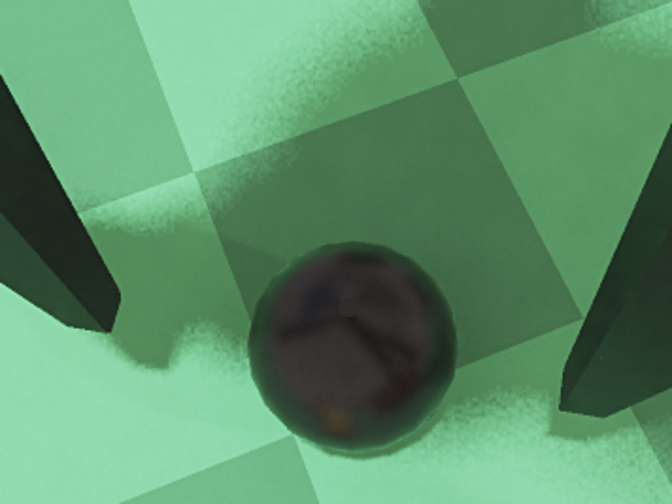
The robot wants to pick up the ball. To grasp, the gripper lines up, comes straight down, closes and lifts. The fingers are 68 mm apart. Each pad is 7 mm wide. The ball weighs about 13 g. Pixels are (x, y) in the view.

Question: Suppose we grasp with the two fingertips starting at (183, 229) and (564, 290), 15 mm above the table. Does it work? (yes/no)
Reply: no
